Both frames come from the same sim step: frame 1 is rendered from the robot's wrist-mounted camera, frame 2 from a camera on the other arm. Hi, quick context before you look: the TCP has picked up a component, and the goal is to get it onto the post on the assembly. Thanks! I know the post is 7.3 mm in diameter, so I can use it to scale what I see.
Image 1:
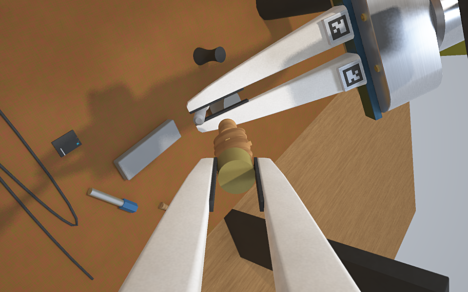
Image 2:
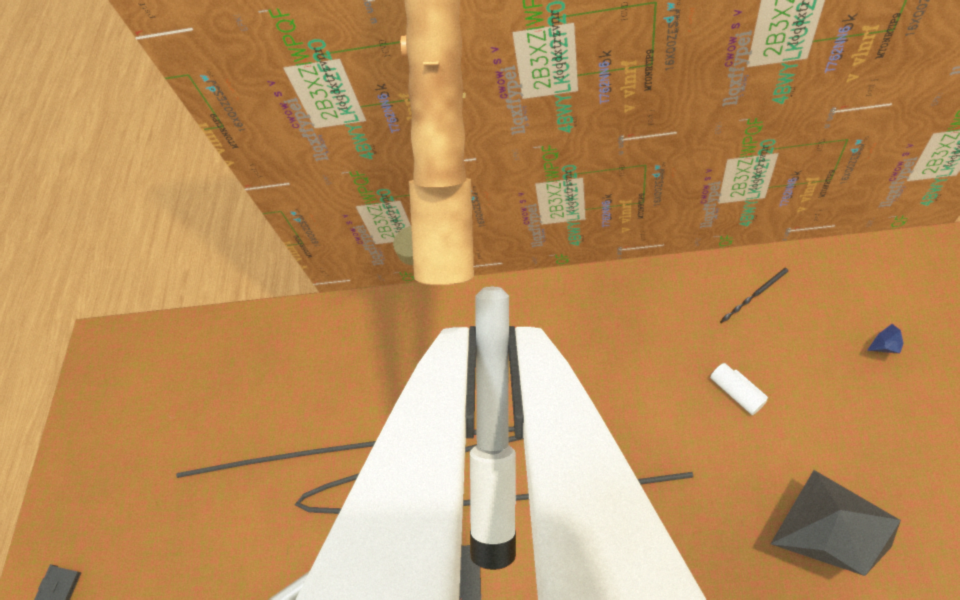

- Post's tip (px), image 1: (198, 120)
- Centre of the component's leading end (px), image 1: (227, 127)
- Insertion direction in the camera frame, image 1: [-0.02, -0.37, 0.93]
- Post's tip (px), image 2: (492, 288)
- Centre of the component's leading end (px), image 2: (444, 277)
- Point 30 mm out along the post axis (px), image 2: (491, 148)
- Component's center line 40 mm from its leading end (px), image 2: (435, 61)
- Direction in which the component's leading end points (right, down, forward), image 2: [0.03, 0.96, 0.28]
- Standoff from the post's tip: 6 mm
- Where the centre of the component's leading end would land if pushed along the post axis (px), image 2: (444, 306)
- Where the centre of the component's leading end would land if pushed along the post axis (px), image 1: (227, 124)
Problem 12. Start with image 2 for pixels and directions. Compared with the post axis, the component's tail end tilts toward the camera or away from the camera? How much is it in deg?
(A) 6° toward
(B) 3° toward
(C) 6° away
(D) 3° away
B
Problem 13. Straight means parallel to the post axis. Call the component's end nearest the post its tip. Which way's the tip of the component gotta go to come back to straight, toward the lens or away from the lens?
Toward
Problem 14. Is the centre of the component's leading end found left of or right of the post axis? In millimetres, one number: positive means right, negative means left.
-10
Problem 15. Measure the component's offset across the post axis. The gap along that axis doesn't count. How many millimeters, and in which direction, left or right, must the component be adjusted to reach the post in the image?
10 mm, right
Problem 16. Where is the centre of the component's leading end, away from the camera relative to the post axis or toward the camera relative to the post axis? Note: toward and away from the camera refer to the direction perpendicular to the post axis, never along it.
Toward
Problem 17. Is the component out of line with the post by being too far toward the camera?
Yes
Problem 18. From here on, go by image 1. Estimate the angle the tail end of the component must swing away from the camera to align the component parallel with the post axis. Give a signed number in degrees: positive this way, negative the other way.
1
